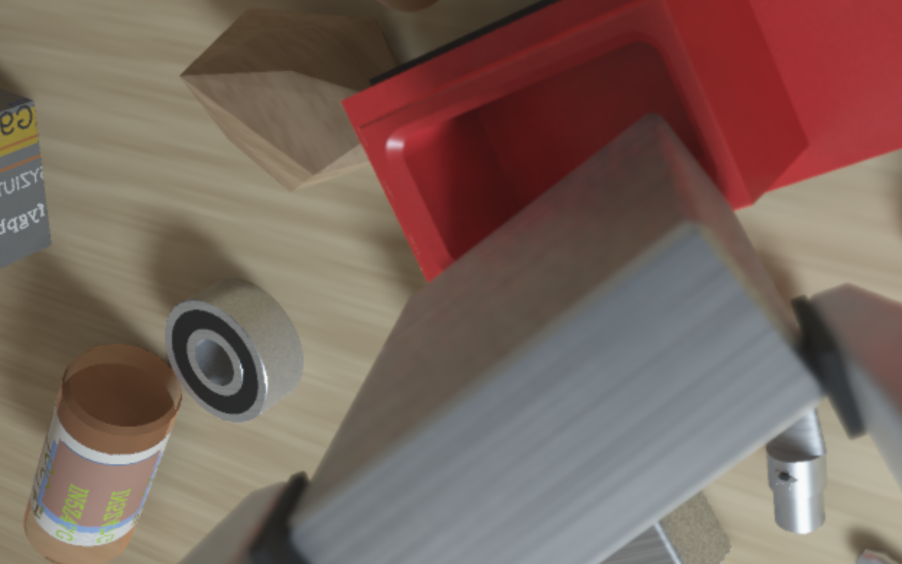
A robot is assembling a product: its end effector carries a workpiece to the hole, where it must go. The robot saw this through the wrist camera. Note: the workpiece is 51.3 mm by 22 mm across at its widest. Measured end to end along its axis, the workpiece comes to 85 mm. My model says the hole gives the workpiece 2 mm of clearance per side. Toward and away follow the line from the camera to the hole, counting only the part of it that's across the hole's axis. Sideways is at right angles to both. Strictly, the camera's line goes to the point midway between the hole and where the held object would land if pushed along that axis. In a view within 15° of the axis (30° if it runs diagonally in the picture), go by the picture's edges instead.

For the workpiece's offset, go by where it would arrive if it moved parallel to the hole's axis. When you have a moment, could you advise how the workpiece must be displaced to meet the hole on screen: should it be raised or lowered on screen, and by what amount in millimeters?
Raised, 15.2 mm

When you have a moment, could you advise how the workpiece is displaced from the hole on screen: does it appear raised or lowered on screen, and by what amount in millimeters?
Lowered, 15.2 mm

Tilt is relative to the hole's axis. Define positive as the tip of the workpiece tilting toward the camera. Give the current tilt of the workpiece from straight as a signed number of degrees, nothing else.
-25

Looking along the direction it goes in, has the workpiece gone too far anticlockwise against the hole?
Yes

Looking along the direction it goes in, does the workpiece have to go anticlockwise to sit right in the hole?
No

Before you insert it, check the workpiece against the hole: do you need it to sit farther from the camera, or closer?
Farther

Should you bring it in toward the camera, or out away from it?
Out away from it

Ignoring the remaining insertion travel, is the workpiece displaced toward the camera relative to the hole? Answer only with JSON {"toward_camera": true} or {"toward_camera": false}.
{"toward_camera": true}

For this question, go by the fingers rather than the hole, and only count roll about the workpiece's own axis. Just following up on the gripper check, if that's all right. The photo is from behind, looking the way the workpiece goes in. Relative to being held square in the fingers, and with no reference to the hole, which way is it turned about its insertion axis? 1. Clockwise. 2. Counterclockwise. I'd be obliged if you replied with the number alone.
2

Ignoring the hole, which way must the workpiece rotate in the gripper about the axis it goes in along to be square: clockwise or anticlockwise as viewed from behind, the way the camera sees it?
clockwise
